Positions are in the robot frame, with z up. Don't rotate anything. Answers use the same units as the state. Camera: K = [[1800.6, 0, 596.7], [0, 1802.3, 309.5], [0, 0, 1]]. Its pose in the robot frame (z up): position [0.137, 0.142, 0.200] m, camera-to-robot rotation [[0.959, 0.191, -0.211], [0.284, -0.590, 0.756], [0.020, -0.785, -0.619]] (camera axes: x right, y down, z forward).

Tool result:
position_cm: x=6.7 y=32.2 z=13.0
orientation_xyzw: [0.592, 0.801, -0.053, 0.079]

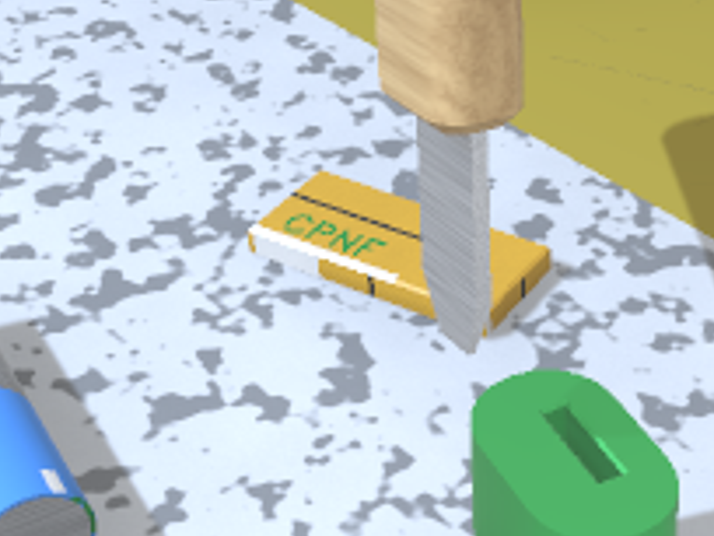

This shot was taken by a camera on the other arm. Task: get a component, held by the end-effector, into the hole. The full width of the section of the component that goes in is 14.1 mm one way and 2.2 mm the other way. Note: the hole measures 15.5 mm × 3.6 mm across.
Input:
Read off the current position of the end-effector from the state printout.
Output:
x=6.7 y=32.2 z=13.0

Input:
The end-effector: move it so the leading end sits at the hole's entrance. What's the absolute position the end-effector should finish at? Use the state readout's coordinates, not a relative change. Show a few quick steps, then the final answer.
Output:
Now at x=6.7 y=32.2 z=13.0
Move by x=1.5 y=0.6 z=-1.8
x: 6.7 + 1.5 = 8.2
y: 32.2 + 0.6 = 32.8
z: 13.0 - 1.8 = 11.2
So: x=8.2 y=32.8 z=11.2
